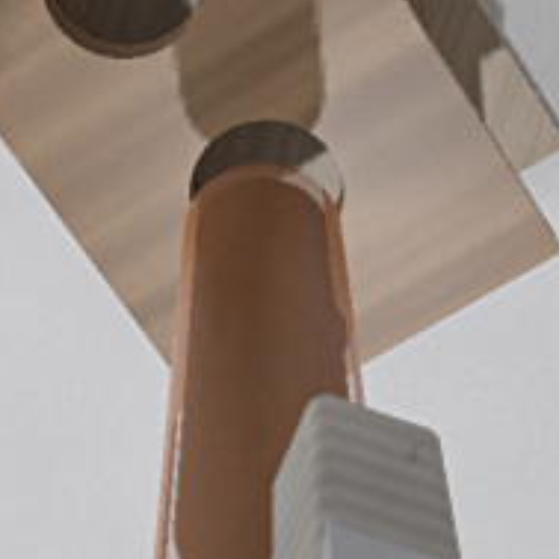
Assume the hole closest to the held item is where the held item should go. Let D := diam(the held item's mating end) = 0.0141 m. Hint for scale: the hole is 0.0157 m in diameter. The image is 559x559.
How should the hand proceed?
Shift the held item 3.5 mm away from the camera. Then guide it straight in.

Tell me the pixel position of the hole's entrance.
(266, 192)

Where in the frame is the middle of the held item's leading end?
(262, 230)

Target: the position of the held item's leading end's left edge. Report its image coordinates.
(191, 230)

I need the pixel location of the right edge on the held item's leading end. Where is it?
(333, 231)

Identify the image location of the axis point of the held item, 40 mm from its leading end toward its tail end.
(268, 508)

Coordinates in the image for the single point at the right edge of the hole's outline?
(344, 194)

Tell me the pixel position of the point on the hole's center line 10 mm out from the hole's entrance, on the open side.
(266, 234)

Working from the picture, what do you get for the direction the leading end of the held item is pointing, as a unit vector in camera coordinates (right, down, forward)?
[-0.02, -0.31, 0.95]

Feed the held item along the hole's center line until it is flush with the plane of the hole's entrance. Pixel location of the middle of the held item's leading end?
(264, 160)

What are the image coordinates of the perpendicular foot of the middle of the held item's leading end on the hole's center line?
(265, 266)
